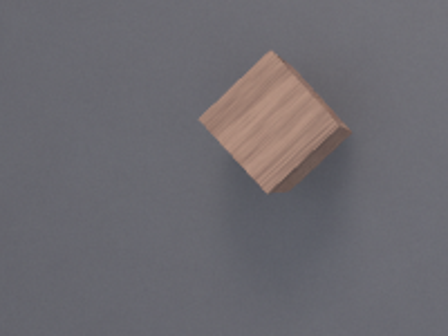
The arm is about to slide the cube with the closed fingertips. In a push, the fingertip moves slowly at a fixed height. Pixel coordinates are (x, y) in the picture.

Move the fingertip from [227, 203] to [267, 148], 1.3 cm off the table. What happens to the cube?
It slides along with almost no turn.
